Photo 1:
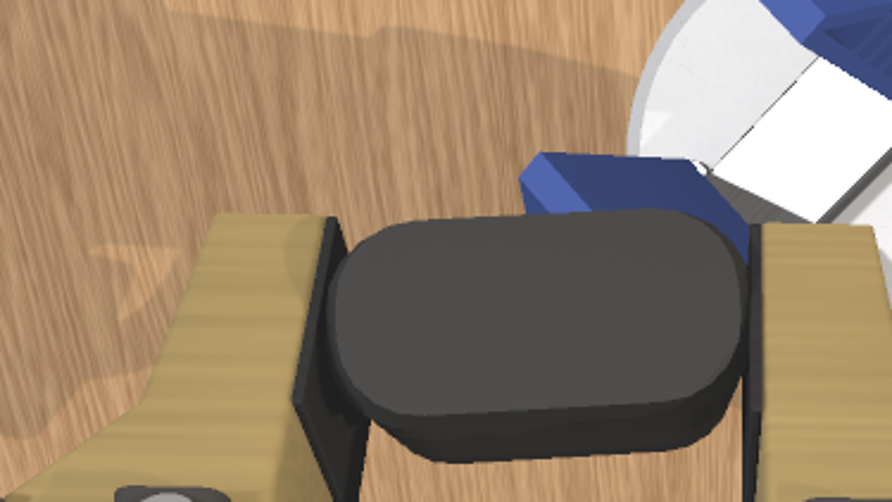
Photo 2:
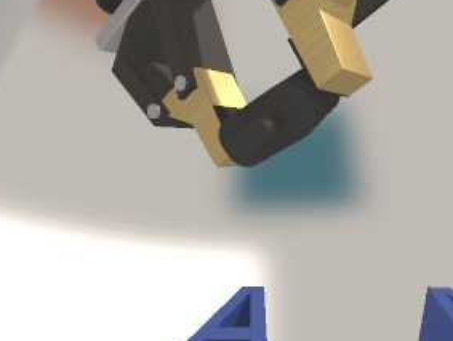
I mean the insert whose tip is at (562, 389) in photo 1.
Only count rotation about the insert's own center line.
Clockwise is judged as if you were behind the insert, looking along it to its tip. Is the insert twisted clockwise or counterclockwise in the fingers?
counterclockwise
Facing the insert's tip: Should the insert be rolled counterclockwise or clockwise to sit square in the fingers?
counterclockwise
